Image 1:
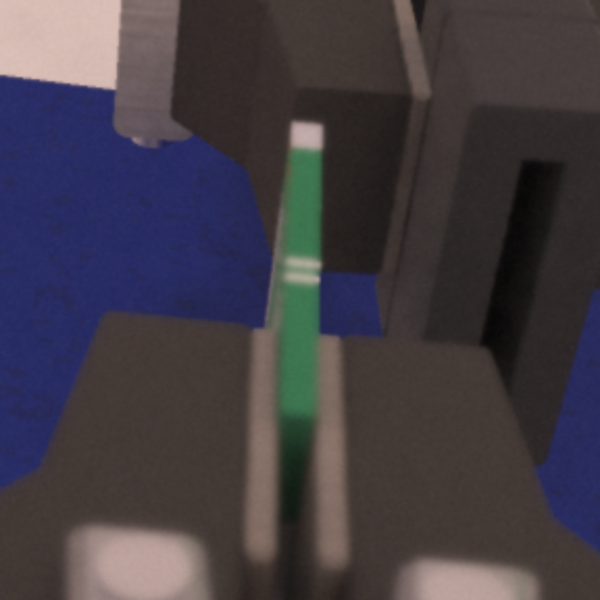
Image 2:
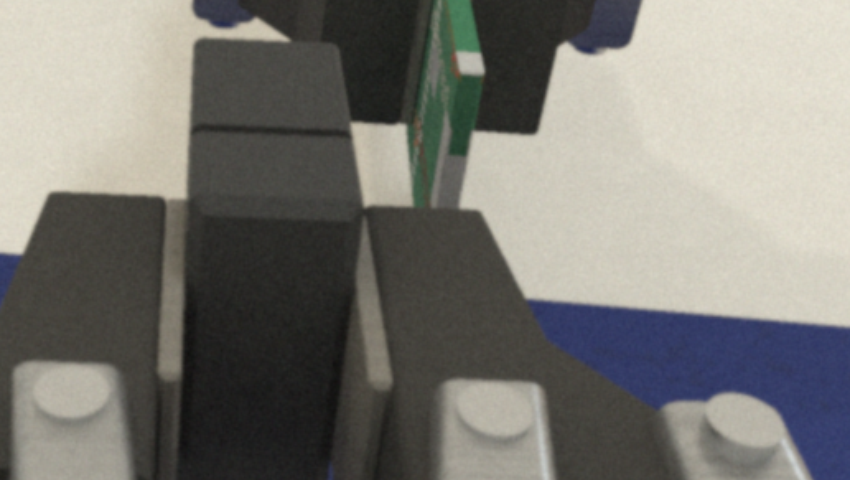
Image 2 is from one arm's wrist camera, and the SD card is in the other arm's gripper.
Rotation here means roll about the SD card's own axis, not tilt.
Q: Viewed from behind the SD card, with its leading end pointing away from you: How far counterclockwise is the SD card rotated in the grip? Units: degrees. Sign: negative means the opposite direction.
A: 0
